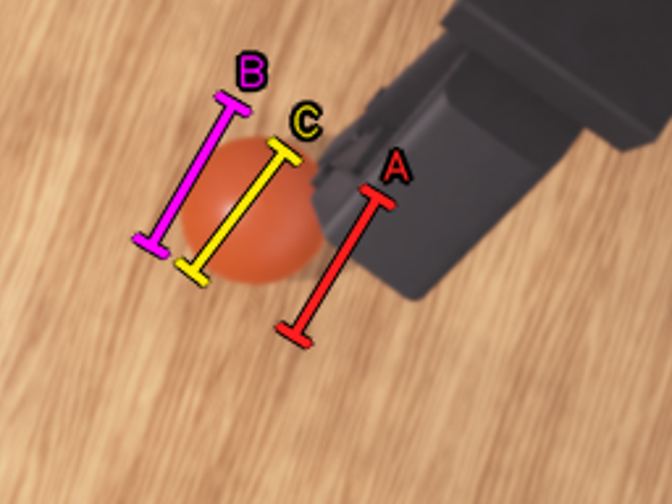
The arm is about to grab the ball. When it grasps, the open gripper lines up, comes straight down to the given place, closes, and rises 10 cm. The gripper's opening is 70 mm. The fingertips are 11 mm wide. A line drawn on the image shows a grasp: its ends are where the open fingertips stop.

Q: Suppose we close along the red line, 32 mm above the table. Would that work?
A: No.
